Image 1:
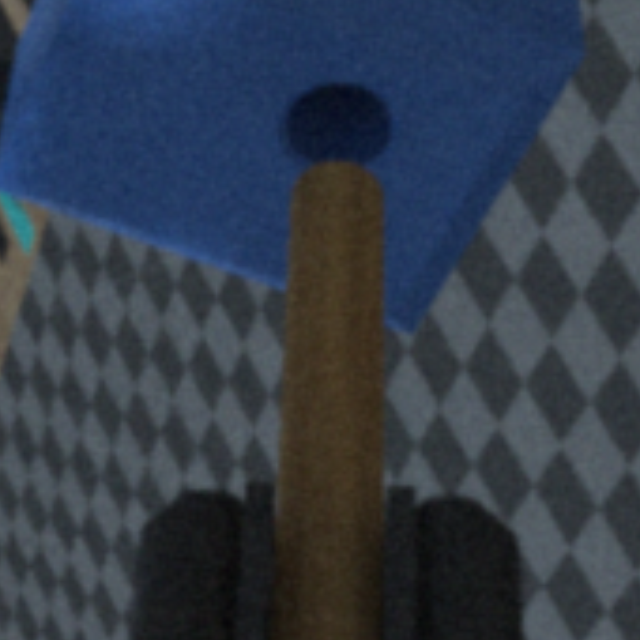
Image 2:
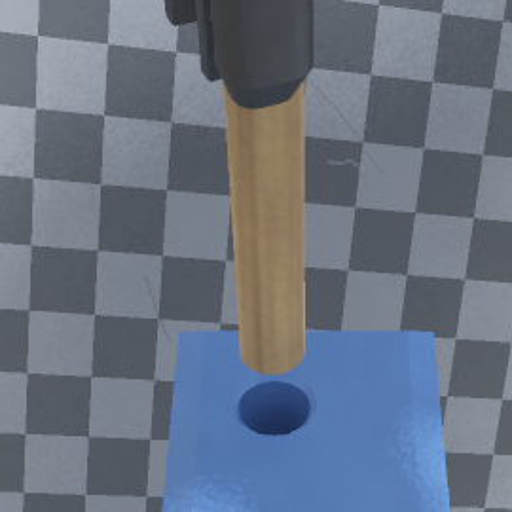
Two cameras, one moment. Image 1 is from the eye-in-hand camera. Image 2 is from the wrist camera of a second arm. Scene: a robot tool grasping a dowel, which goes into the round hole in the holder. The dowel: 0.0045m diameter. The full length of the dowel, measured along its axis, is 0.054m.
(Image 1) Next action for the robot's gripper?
It's lined up and straight, so slide it straight in.
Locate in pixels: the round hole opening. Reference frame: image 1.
(339, 132)
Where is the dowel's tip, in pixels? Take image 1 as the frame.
(337, 194)
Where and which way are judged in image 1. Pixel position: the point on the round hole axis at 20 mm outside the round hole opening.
(332, 398)
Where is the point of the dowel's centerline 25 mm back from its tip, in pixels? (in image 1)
(328, 563)
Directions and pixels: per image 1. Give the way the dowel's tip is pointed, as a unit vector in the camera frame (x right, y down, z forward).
[0.02, -0.69, 0.72]
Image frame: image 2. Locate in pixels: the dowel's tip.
(272, 354)
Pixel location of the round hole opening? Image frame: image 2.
(274, 404)
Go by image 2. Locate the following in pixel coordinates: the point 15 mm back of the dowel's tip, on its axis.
(267, 178)
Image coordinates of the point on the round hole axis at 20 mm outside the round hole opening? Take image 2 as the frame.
(267, 180)
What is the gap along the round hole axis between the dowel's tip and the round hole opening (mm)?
5 mm
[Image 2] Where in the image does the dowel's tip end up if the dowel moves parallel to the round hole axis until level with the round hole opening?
(274, 404)
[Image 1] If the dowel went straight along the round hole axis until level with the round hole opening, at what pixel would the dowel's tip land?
(339, 132)
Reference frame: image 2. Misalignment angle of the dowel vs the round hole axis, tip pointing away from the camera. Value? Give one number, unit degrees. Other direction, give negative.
0
